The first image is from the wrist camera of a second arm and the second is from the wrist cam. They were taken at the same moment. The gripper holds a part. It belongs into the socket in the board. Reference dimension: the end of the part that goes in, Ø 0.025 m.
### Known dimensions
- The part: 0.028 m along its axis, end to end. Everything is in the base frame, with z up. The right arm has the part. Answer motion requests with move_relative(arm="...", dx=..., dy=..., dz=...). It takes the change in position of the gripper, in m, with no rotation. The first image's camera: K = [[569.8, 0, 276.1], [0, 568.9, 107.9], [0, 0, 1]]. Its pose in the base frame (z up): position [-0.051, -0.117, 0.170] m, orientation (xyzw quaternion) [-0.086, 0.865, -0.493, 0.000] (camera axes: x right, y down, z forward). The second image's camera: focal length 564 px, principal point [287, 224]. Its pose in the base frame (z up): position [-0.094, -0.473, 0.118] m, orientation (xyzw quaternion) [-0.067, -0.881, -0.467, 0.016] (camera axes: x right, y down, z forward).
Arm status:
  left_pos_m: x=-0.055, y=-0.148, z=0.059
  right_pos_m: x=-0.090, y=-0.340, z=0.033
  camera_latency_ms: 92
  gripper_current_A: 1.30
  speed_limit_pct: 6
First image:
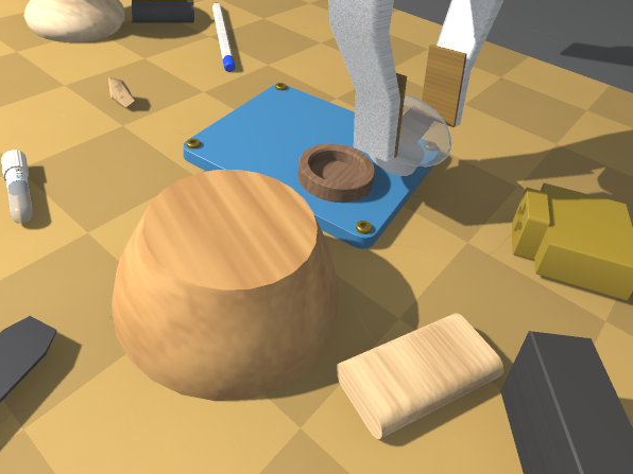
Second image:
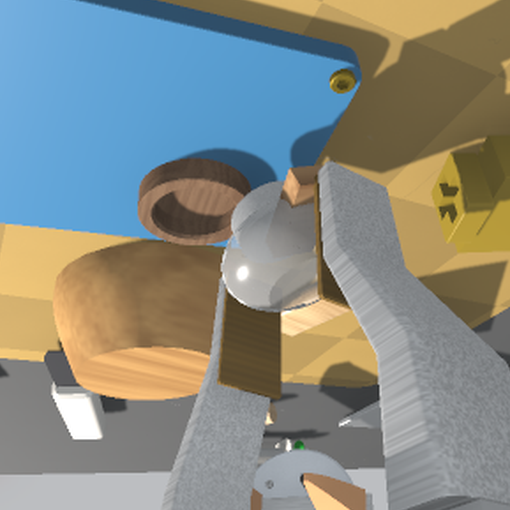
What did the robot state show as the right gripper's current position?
x=-0.090, y=-0.340, z=0.033

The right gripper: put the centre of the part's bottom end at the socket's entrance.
move_relative(arm="right", dx=0.023, dy=0.004, dz=-0.005)
